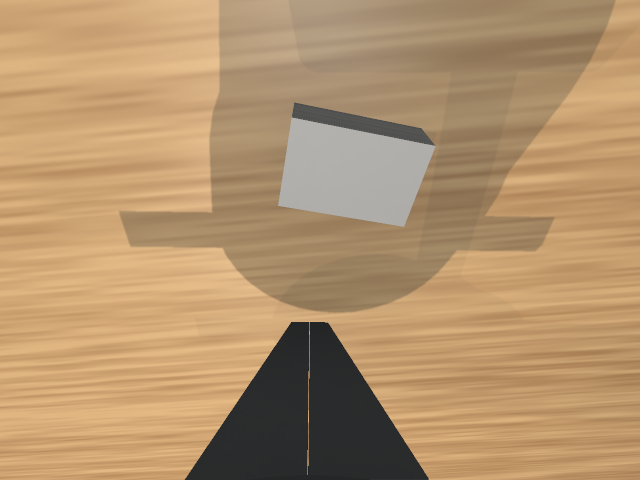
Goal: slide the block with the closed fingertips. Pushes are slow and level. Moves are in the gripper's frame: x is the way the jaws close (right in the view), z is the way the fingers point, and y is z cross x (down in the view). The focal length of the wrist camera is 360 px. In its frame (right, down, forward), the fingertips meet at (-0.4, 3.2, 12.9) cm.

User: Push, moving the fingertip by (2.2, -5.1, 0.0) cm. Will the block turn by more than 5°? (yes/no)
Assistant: yes
